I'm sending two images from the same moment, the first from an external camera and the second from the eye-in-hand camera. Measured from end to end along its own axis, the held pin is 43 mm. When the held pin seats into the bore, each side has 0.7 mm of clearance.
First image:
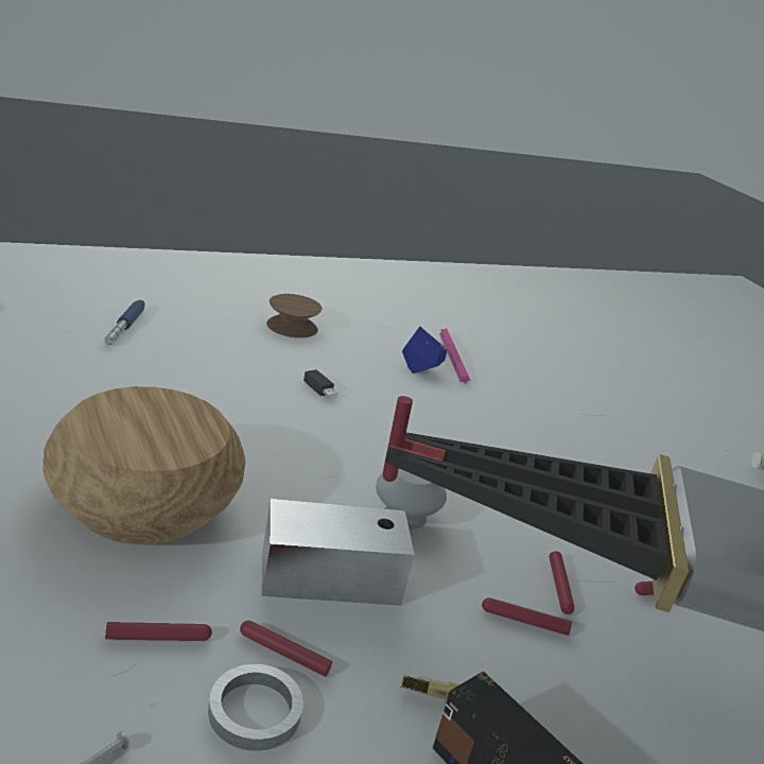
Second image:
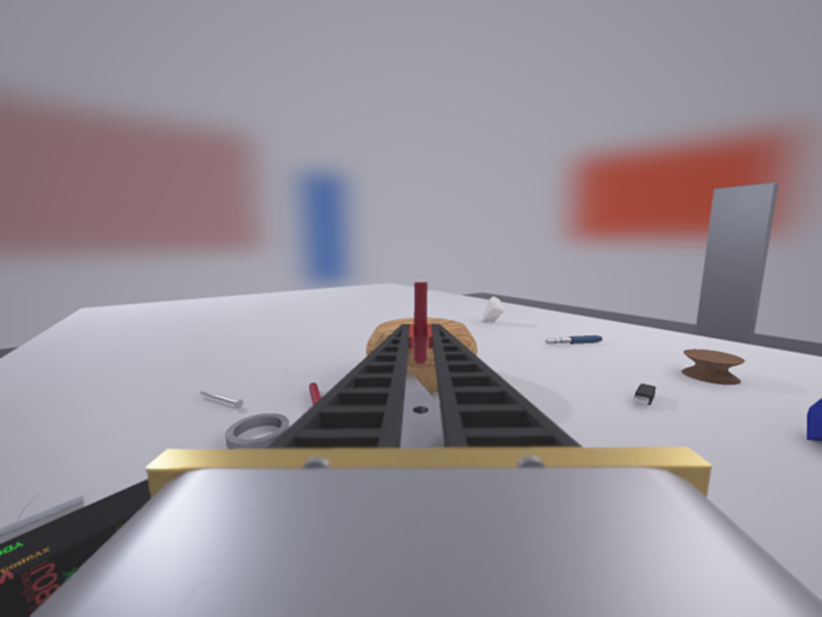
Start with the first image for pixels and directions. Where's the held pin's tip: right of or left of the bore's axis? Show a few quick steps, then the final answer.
Bottom at (388, 480), bore at (385, 523)
Gap along the axis ≈ 24.1 mm
Pushed straight in, it lands at (378, 521)
Its miss has a component of 7.2 px left
Scale that way ≈ 2.09 px/mm
Offset = 7.2 / 2.09 = 3.4 mm
Answer: left
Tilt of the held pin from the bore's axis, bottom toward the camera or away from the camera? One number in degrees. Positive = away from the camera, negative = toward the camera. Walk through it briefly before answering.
If it were straight, the held pin would be seen about 57° from end-on
It's seen about 58° from end-on
Its tail end leans 58 - 57 = 1° away from the camera, so its bottom points toward the camera
Answer: -1
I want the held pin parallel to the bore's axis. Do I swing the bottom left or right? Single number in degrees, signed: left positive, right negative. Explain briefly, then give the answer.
Bottom at (388, 480)
30 mm back along its center line: (400, 425)
If it were straight, that would be at (401, 426)
The difference has a component of 1.5 px left
At about 2.22 px/mm, that's 1.5 / 2.22 = 0.7 mm
Its tail end leans asin(0.7 / 30) = 1° that way, so its bottom points right
Answer: 1
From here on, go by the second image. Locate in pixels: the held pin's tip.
(420, 364)
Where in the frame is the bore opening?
(420, 409)
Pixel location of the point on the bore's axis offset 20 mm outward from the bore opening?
(420, 374)
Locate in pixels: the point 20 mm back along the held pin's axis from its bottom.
(420, 327)
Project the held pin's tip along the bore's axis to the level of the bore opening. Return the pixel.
(420, 406)
